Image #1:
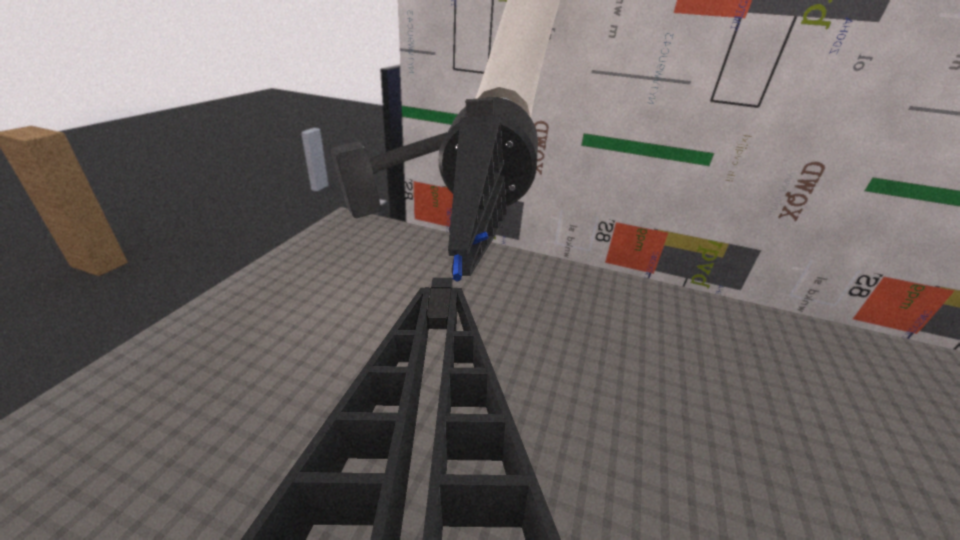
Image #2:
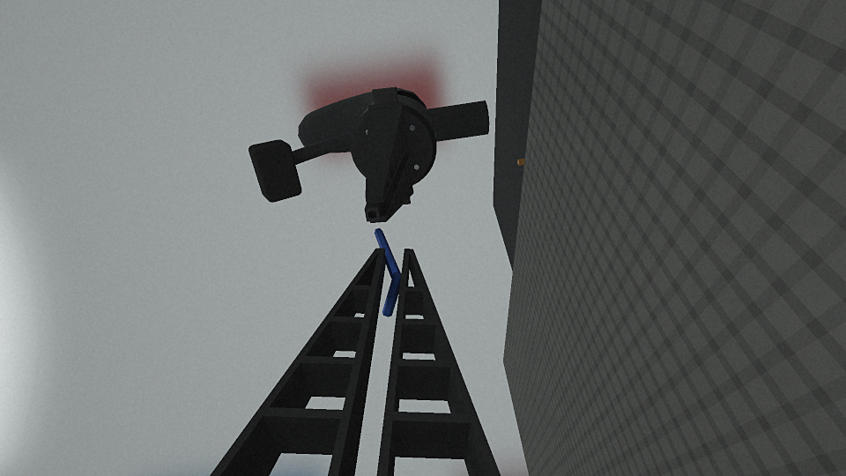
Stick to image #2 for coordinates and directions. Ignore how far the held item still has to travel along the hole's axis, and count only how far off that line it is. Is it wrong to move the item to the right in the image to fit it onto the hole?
Yes
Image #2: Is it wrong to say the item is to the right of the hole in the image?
No
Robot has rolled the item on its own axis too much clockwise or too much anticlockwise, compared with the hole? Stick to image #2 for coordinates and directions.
clockwise
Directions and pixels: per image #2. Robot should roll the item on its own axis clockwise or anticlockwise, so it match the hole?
anticlockwise
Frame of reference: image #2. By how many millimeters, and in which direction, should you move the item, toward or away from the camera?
4 mm toward the camera
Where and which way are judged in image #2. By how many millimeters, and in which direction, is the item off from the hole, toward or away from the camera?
4 mm away from the camera
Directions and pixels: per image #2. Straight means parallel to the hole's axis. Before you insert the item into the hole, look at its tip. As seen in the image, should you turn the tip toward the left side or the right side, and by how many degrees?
The right side, 14 degrees
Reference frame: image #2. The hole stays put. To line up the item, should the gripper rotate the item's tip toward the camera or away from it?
Rotate the tip 8° toward the camera.
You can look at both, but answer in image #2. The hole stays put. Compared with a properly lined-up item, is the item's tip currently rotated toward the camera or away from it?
The tip is rotated 8° away from the camera.
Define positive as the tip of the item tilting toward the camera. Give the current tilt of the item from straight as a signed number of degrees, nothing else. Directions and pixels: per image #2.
-8
